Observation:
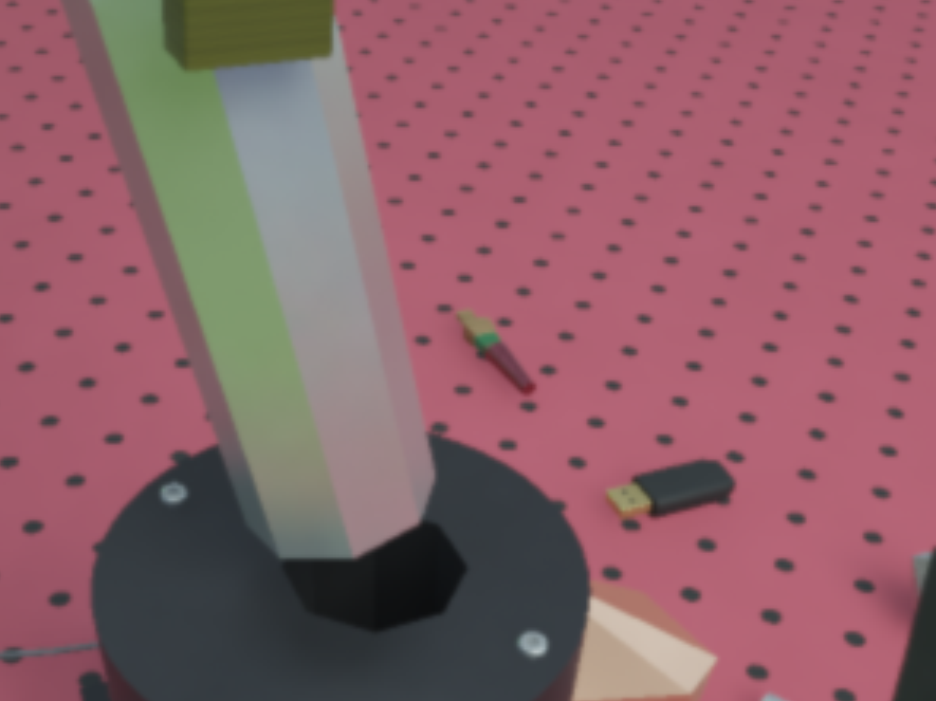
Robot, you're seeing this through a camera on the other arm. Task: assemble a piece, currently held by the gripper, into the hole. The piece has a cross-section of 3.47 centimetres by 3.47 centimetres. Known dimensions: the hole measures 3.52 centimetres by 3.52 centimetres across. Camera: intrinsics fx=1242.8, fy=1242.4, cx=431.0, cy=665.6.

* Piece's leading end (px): x=341, y=500
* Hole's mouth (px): x=375, y=566
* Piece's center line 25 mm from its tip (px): x=309, y=388
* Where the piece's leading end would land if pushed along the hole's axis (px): x=342, y=567
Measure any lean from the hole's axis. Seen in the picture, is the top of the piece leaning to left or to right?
left
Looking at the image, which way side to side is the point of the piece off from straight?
Right
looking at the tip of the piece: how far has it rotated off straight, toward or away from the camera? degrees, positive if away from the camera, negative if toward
-3°
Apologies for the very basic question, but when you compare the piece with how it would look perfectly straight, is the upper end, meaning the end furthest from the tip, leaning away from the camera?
Yes
